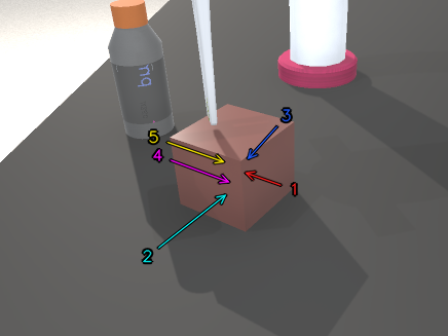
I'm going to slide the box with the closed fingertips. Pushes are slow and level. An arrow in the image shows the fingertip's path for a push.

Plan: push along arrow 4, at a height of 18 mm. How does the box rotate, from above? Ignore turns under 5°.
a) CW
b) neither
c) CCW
c
